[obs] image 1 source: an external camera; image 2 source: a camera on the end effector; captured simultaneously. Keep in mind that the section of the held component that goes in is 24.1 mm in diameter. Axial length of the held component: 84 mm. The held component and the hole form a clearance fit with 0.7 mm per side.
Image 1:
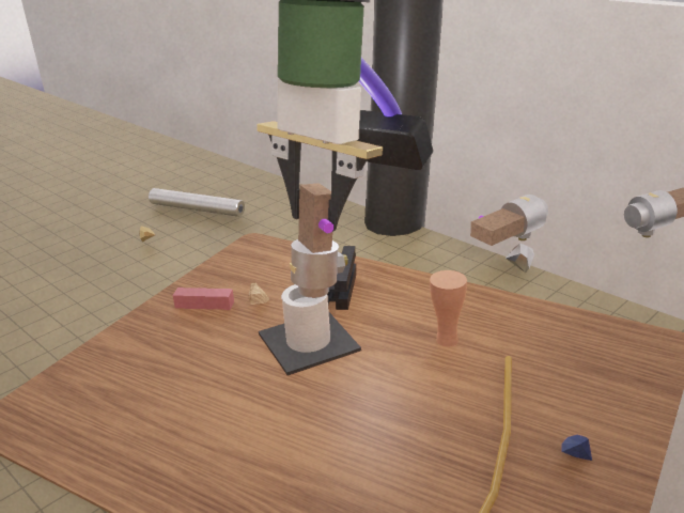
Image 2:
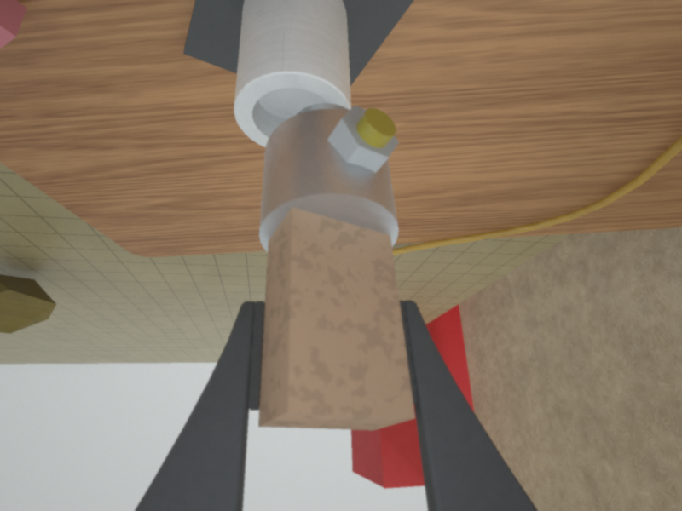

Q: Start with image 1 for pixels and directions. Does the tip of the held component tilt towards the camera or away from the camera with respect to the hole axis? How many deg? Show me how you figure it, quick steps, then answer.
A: Tip at (313, 291)
50 mm back along its center line: (315, 232)
If it were straight, that would be at (308, 235)
The difference has a component of 3.1 px away from the camera
At about 0.59 px/mm, that's 3.1 / 0.59 = 5.3 mm
Its back end leans asin(5.3 / 50) = 6° that way, so its tip points towards the camera
Final answer: 6 deg towards

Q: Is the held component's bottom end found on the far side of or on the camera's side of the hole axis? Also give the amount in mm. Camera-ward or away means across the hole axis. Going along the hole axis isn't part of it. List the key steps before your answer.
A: Image 1: tip at (313, 291), hole at (304, 294)
Image 2: tip at (325, 134), hole at (293, 118)
Let g be the gap along the axis, d the offset away from image 1's camera, and s the offset to the right in image 1
s ≈ 7.1 mm
In image 1 it looks 1.4 mm out along the axis: 0.85 g + 0.52 d = 1.4
In image 2 it looks 3.9 mm out along the axis: 0.75 g - 0.45 d - 0.48 s = 3.9
Solving: g = 5.7 mm, d = -6.7 mm
Final answer: 6.7 mm to the camera's side

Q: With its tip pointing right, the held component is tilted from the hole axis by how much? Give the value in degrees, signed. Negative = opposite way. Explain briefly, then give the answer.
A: Tip at (313, 291)
50 mm back along its center line: (315, 232)
If it were straight, that would be at (308, 235)
The difference has a component of 7.4 px right
At about 1.32 px/mm, that's 7.4 / 1.32 = 5.6 mm
Its back end leans asin(5.6 / 50) = 6° that way, so its tip points left
Final answer: -6

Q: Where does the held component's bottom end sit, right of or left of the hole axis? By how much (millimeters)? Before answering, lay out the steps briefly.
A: Tip at (313, 291), hole at (304, 294)
Gap along the axis ≈ 5.7 mm
Pushed straight in, it lands at (313, 297)
Its miss has a component of 9.0 px right
Scale that way ≈ 1.26 px/mm
Offset = 9.0 / 1.26 = 7.1 mm
Final answer: 7.1 mm right
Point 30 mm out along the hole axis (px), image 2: (292, 202)
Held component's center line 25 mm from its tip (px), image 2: (327, 196)
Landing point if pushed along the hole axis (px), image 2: (325, 119)
